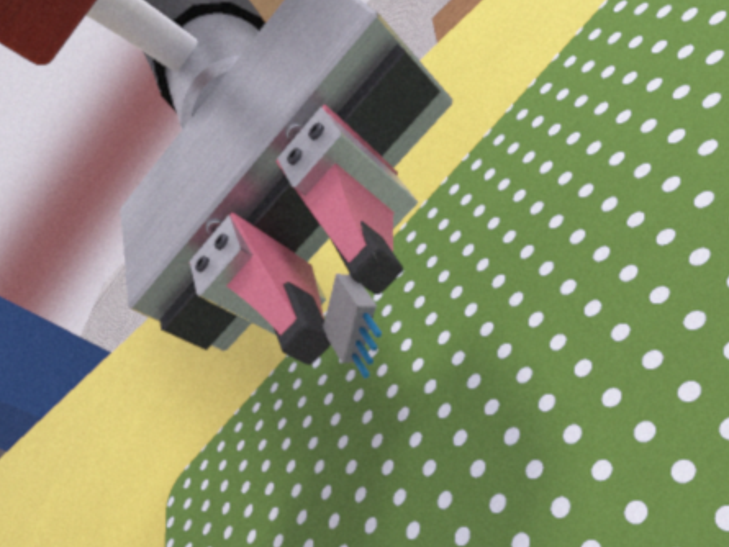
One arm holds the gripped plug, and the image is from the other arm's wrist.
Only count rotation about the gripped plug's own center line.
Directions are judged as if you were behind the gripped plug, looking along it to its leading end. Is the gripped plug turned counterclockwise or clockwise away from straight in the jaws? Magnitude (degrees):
30 degrees clockwise
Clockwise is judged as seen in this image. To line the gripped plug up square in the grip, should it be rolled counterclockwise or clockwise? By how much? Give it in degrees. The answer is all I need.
30 degrees clockwise
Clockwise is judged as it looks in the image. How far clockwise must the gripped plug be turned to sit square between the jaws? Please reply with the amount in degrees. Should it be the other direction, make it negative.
30
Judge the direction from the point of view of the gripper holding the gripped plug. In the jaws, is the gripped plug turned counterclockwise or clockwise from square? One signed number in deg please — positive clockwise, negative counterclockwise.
30
